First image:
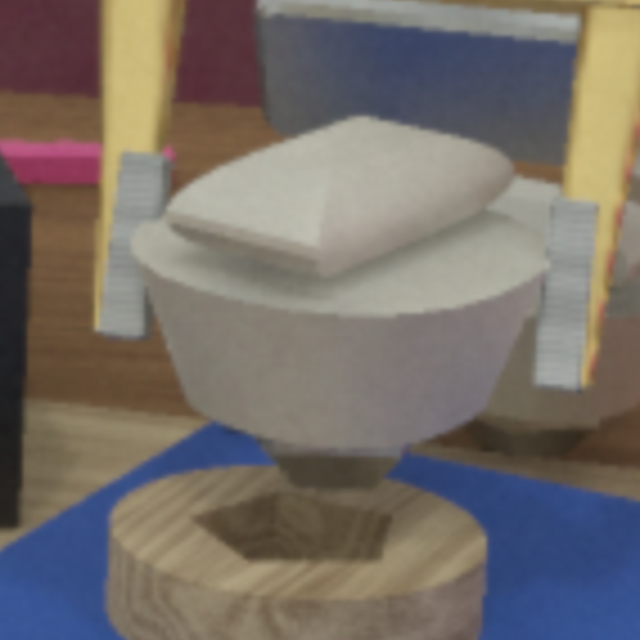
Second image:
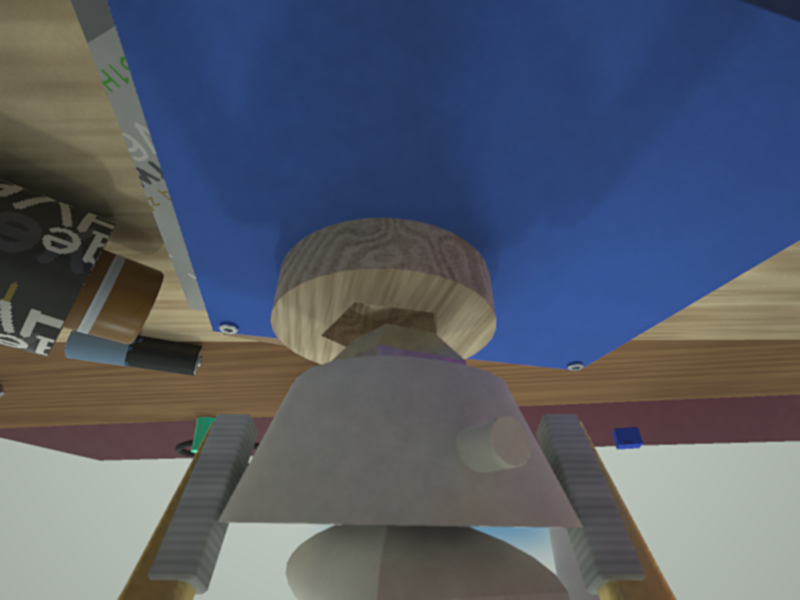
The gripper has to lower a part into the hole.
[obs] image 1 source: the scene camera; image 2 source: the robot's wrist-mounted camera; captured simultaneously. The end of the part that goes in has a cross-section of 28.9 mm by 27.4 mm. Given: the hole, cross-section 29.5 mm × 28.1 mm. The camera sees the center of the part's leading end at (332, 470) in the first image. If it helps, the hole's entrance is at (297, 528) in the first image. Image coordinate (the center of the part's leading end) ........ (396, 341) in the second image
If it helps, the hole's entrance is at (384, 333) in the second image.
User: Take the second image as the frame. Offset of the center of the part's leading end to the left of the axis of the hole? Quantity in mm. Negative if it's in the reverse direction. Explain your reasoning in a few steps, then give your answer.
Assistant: Leading end at (396, 341), hole at (384, 333)
Gap along the axis ≈ 6.2 mm
Pushed straight in, it lands at (396, 316)
Its miss has a component of 12.3 px right
Scale that way ≈ 4.32 px/mm
Offset = 12.3 / 4.32 = 2.8 mm
=> -2.8
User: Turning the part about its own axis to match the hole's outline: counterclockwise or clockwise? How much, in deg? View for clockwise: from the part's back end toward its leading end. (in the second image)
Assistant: Counterclockwise, 10°
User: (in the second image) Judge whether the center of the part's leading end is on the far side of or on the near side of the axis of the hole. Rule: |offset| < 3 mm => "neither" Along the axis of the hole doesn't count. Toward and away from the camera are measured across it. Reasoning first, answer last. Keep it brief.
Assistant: The second image: leading end at (396, 341), hole at (384, 333)
The first image: leading end at (332, 470), hole at (297, 528)
Let g be the gap along the axis, d the offset away from the second image's camera, and s the offset to the right in the second image
s ≈ 2.8 mm
In the second image it looks 1.7 mm out along the axis: 0.89 g + 0.45 d - 0.01 s = 1.7
In the first image it looks 8.6 mm out along the axis: 0.94 g - 0.34 d - 0.07 s = 8.6
Solving: g = 6.3 mm, d = -8.6 mm
=> Near side
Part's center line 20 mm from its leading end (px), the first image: (338, 337)
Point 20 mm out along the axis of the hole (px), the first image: (305, 393)
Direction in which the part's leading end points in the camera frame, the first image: [-0.03, 0.97, 0.22]
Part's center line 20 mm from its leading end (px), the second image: (395, 440)
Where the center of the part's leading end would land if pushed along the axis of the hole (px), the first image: (330, 511)
